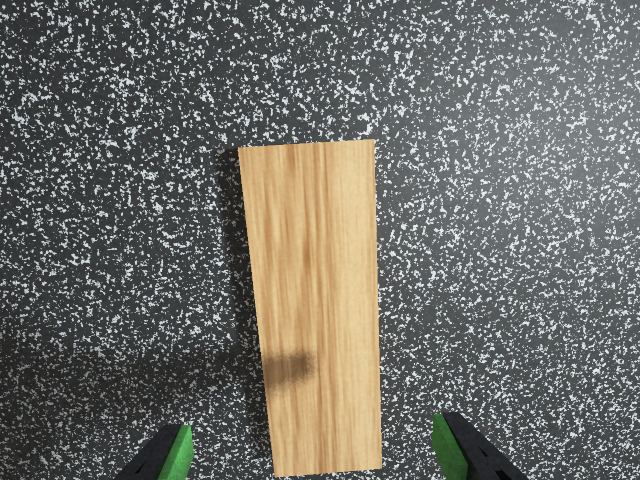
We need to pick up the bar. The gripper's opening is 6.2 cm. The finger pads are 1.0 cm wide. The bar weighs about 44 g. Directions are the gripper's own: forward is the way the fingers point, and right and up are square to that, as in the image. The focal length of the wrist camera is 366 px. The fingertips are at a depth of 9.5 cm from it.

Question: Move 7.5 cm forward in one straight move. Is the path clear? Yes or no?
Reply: No
